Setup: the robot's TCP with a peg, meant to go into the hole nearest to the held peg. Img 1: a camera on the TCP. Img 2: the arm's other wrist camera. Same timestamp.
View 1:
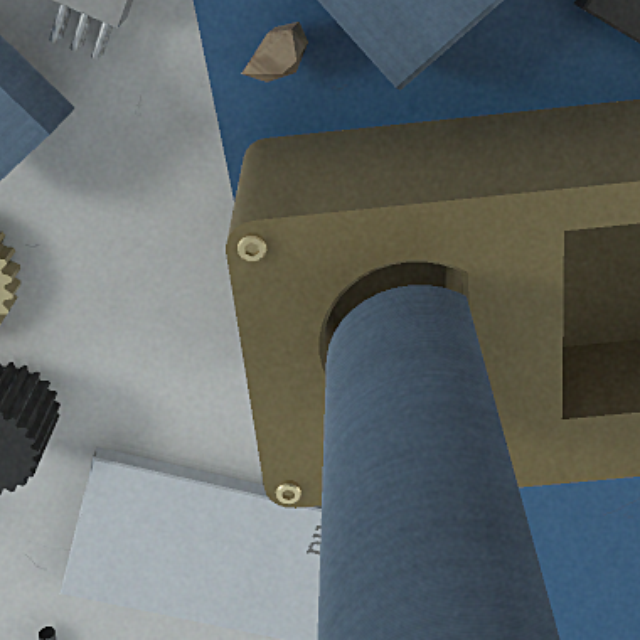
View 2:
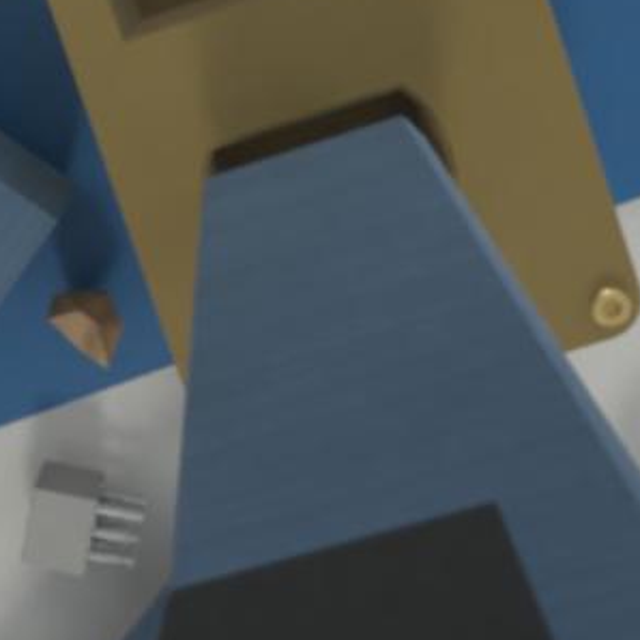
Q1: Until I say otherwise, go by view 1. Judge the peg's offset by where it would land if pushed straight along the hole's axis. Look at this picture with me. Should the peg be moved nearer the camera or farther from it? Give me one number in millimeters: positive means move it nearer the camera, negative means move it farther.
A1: -1.4 mm
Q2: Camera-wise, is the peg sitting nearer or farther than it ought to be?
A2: nearer
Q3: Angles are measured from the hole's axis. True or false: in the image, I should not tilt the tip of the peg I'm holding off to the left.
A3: False
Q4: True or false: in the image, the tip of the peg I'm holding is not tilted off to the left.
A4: True
